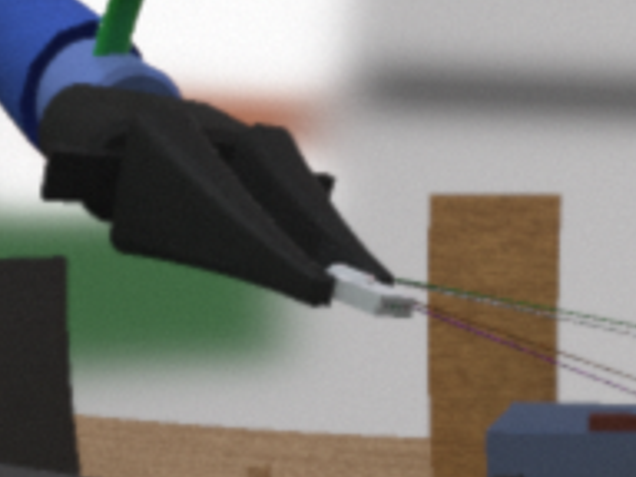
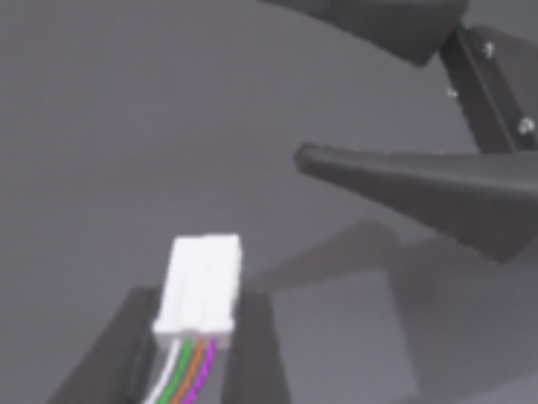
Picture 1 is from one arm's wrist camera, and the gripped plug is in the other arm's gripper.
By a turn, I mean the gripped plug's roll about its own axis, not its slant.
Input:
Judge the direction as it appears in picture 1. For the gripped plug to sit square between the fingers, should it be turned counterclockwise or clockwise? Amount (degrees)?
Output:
Counterclockwise, 5.4°
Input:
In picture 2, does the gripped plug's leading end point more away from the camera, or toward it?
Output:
Away
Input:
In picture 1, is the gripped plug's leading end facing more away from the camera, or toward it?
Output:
Toward
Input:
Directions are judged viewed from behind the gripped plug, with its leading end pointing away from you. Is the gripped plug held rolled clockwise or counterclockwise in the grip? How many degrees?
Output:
Counterclockwise, 5.4°
